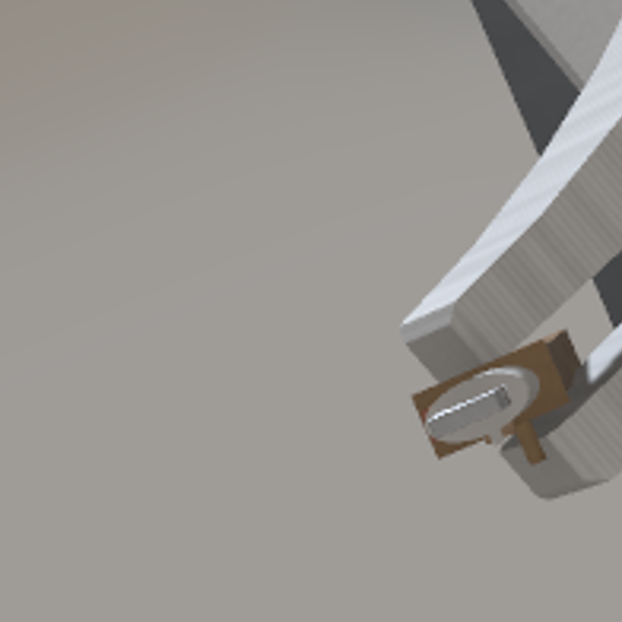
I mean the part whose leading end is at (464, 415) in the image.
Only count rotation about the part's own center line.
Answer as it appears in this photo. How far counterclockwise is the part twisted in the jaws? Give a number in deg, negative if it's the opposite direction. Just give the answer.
-16
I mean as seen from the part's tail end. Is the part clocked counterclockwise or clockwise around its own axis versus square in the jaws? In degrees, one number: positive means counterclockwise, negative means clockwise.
16
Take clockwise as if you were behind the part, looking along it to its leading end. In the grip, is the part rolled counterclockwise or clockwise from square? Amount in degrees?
counterclockwise, 16 deg
